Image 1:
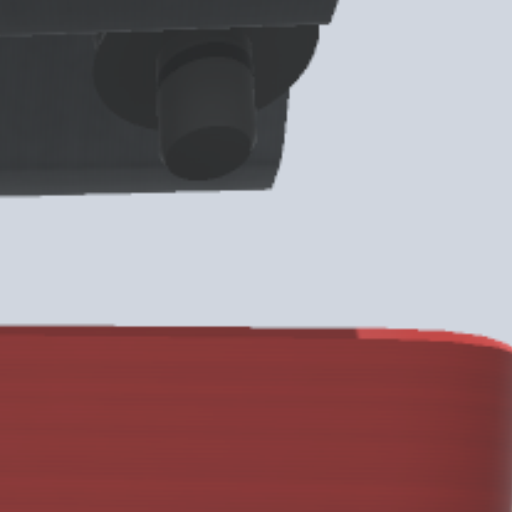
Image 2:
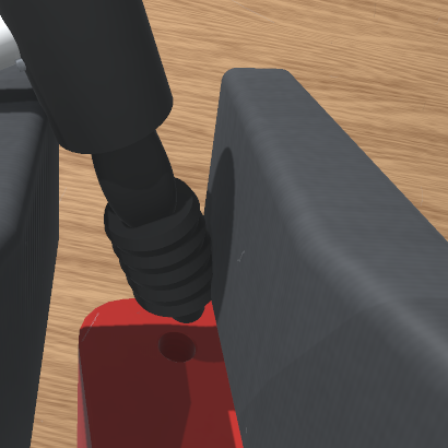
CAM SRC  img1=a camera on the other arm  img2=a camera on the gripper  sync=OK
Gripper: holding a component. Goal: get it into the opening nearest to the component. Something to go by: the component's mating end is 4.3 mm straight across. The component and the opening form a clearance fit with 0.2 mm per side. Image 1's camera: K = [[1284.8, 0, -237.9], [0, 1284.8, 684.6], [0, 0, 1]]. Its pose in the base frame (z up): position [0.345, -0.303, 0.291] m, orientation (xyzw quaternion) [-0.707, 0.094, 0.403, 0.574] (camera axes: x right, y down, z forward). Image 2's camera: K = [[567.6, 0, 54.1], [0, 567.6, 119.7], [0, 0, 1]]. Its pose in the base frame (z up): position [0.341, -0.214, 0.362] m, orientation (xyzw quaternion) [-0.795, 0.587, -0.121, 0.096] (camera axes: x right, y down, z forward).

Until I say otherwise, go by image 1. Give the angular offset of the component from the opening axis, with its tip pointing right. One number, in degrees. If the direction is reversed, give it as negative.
6
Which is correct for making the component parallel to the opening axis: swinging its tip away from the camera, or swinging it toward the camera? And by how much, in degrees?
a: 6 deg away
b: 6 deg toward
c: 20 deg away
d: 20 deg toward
c
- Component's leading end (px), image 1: [208, 154]
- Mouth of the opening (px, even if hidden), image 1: [269, 372]
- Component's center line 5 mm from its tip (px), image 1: [203, 64]
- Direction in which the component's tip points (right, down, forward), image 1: [-0.05, 0.96, -0.27]
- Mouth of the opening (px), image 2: [176, 345]
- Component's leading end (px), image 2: [187, 309]
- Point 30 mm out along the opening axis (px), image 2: [203, 148]
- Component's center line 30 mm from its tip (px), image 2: [106, 99]
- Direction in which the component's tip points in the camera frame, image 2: [0.36, 0.80, 0.48]
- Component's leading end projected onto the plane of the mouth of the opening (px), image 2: [179, 367]
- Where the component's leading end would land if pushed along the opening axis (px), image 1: [195, 373]
